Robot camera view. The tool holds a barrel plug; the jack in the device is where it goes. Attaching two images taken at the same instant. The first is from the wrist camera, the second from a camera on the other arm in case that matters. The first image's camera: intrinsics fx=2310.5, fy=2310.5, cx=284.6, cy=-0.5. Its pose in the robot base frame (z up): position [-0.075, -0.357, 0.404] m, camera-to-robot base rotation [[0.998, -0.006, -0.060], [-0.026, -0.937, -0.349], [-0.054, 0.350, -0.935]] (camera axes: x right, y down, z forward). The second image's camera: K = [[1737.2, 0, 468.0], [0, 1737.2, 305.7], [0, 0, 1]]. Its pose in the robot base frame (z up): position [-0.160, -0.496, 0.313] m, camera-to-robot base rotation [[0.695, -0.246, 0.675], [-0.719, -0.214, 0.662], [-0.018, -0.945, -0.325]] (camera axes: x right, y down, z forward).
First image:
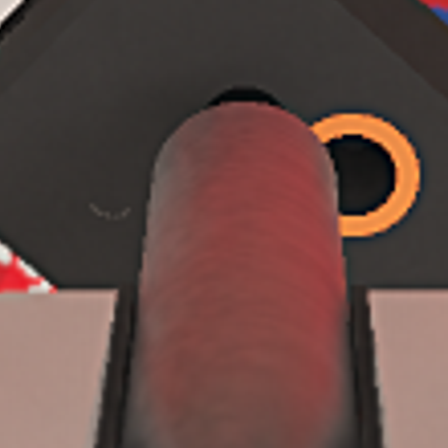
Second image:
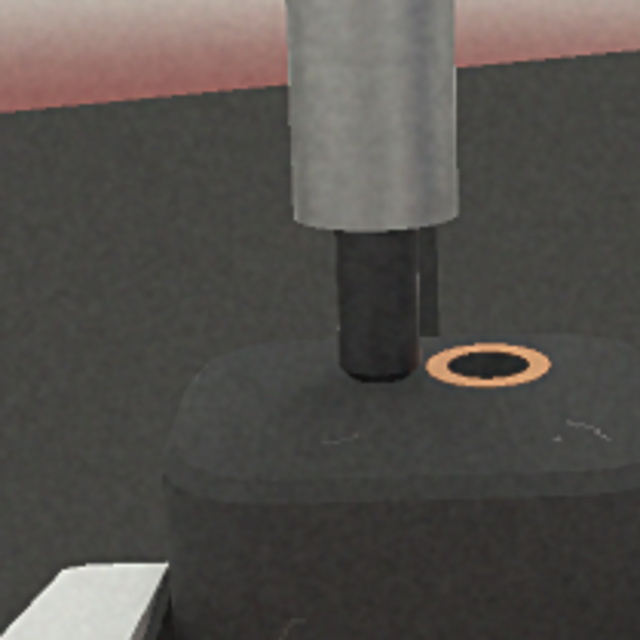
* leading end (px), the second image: x=379, y=375
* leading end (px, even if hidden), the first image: x=244, y=123
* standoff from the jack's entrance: 0.2 mm
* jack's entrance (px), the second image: x=488, y=365

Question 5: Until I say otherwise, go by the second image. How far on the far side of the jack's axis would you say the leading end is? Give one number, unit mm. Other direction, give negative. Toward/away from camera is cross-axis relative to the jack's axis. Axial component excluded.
-2.0

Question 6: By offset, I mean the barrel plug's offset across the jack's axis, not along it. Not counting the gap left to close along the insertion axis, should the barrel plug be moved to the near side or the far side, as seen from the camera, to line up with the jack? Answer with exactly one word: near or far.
far
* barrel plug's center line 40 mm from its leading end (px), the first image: x=241, y=421
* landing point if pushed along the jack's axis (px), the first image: x=245, y=122
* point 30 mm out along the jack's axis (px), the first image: x=344, y=414
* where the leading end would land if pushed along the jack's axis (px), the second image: x=380, y=378
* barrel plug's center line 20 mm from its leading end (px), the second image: x=372, y=77
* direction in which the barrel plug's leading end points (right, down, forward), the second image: [0.01, 0.97, 0.24]
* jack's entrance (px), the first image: x=352, y=175

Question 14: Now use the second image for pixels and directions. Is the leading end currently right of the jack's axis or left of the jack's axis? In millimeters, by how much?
left, 7.4 mm

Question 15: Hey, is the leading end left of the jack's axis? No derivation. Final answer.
yes

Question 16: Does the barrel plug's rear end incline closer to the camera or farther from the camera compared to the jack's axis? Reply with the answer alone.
farther

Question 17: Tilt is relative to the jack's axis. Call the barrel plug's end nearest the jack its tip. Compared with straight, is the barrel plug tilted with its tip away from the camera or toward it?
It's tilted with its tip toward the camera.
